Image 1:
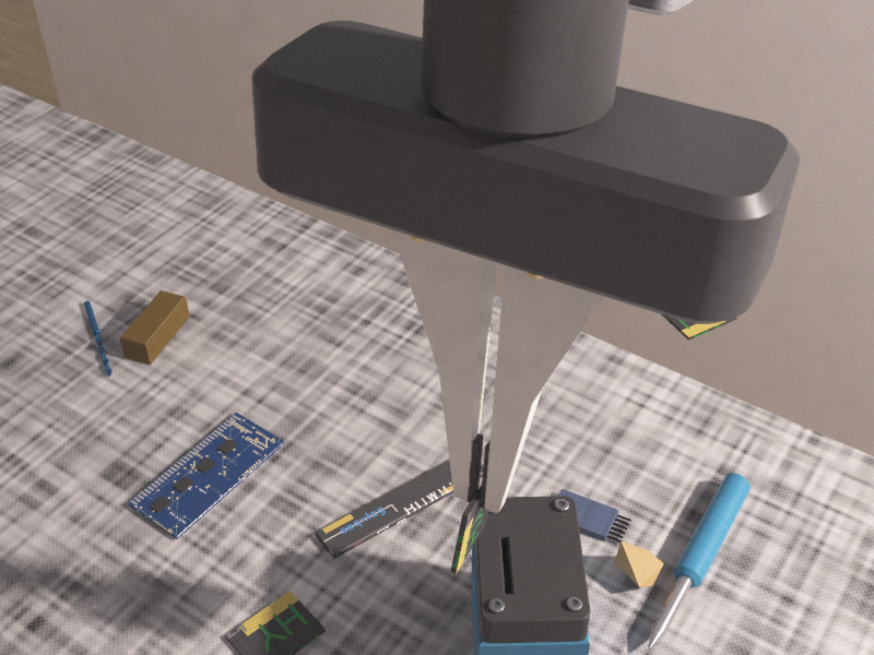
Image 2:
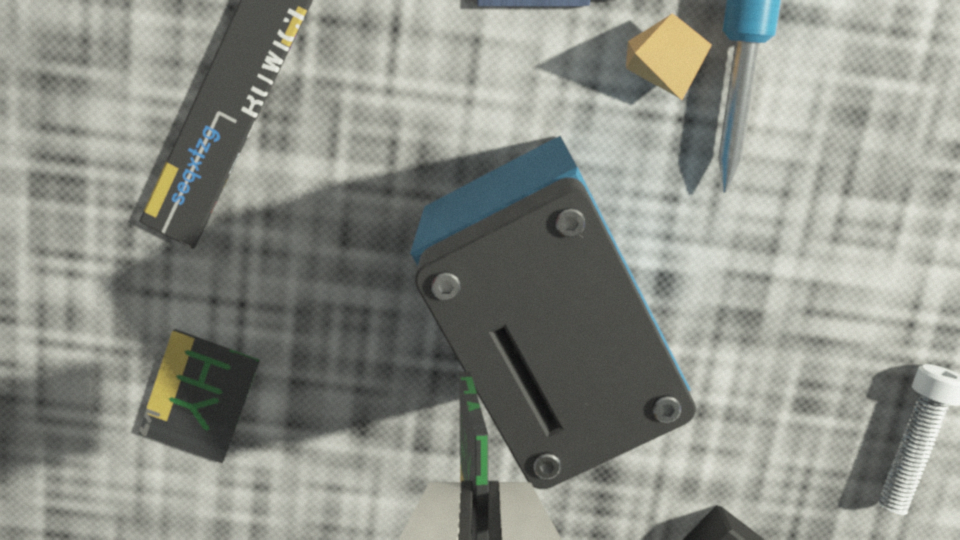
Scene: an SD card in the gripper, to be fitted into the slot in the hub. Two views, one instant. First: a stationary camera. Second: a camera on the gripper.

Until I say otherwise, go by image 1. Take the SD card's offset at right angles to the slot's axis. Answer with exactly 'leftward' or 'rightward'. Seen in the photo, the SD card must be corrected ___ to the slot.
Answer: rightward
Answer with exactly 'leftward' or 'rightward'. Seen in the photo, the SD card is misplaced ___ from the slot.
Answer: leftward
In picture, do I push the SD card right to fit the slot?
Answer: Yes
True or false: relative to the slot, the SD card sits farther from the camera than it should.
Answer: False
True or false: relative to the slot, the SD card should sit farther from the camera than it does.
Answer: True
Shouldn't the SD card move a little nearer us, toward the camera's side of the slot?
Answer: No
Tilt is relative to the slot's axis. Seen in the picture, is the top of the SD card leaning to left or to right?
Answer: right
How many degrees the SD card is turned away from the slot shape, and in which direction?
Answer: 28° clockwise
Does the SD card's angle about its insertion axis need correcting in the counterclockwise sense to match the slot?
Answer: Yes.
